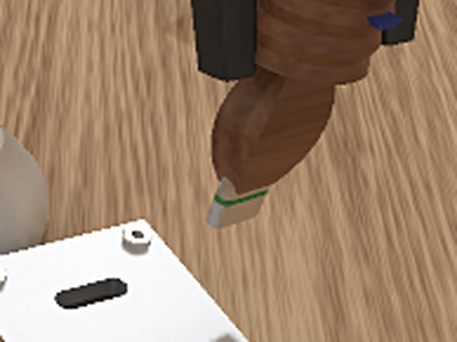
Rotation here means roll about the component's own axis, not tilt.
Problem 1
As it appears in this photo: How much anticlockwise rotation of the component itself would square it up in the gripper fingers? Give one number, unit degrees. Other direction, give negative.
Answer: -13
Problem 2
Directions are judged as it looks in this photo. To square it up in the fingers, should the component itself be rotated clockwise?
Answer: yes
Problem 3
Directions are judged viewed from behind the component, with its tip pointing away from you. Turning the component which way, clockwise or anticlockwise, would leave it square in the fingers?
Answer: clockwise
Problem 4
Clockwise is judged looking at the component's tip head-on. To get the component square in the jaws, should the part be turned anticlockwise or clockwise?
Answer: anticlockwise
